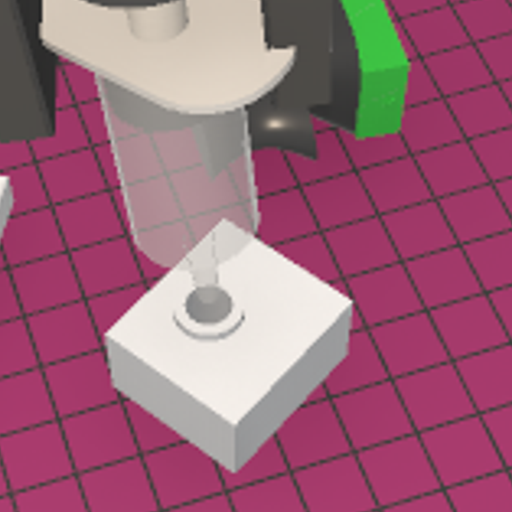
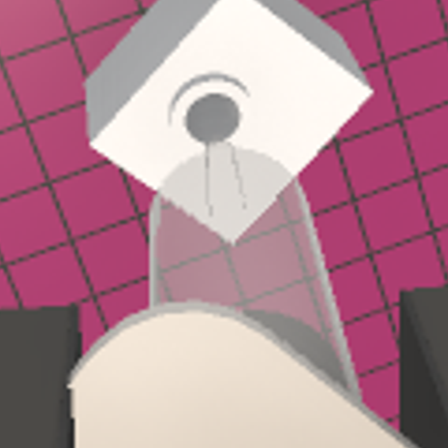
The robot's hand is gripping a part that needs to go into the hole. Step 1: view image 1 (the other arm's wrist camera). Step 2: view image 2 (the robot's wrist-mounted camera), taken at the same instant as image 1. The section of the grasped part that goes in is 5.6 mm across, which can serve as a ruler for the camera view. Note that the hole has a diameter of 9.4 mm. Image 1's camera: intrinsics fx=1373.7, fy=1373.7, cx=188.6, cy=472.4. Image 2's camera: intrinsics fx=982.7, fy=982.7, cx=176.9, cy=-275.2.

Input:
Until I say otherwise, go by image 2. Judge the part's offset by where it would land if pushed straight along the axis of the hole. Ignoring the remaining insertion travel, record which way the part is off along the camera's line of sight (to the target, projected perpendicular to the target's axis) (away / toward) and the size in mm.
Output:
Away, 2 mm
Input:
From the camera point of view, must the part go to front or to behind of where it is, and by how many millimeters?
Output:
To front, 2 mm
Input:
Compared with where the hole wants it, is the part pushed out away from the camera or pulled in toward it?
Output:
Pushed out
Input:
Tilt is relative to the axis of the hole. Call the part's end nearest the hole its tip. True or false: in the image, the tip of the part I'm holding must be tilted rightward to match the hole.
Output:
False
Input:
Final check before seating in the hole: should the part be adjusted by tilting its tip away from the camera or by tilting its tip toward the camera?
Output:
It should be adjusted by tilting its tip 7° toward the camera.
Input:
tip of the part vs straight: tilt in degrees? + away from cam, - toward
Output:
+7°
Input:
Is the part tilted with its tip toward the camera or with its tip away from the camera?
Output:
It's tilted 7° with its tip away from the camera.
